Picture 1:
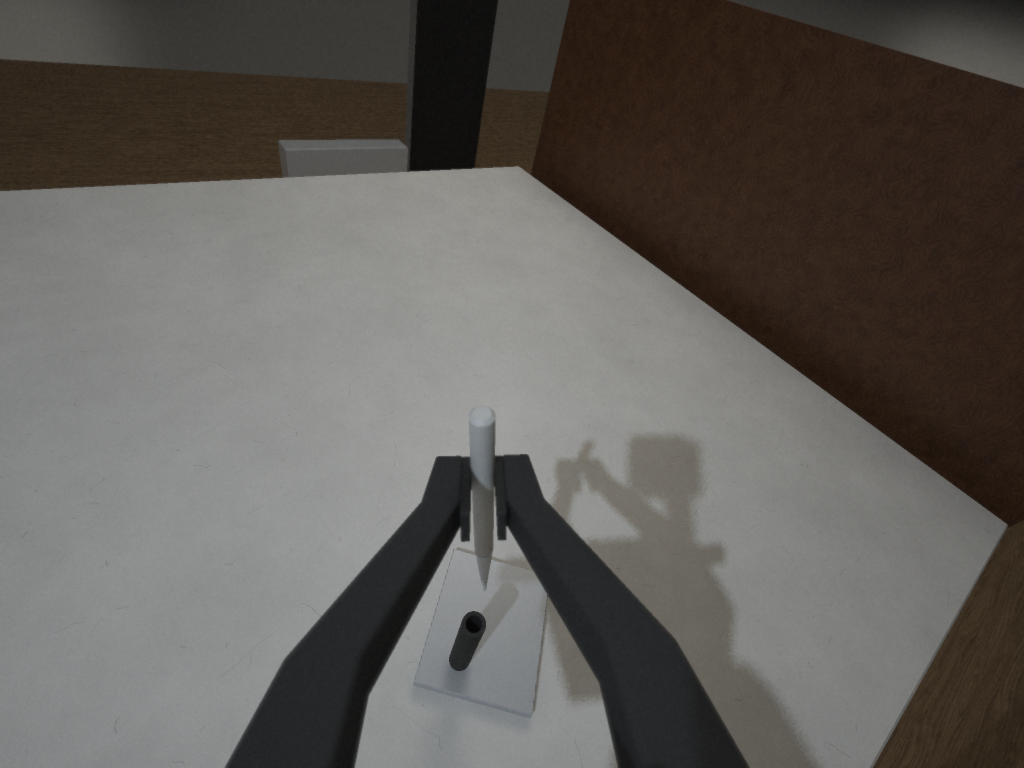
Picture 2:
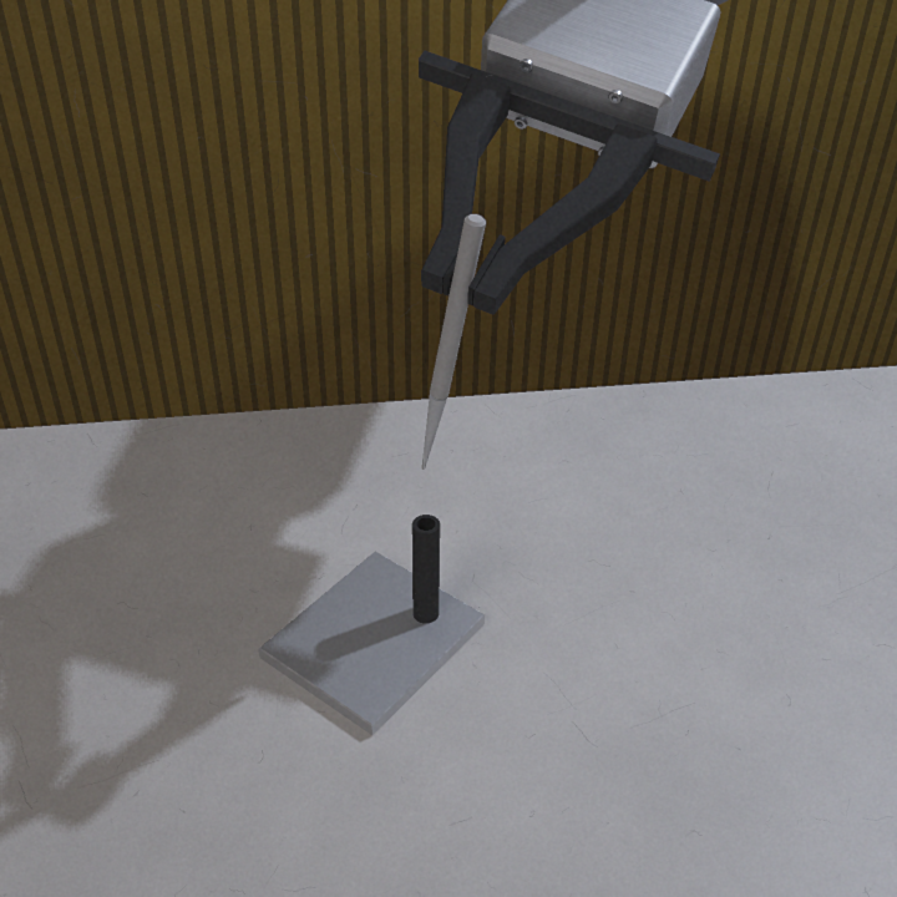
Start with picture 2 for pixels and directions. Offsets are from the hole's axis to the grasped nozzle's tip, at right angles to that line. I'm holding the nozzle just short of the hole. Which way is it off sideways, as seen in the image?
Left.
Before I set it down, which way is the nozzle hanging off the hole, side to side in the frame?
Left
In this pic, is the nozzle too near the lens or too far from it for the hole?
Too near
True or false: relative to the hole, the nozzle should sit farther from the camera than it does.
True
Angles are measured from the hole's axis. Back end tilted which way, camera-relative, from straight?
Toward the camera.
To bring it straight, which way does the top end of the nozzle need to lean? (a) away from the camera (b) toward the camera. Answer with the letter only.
a
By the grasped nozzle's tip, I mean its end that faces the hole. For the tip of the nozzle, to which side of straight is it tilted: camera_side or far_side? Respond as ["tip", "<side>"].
["tip", "far_side"]
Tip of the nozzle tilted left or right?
Left
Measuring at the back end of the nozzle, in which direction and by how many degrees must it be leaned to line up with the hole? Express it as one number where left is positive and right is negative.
+9°
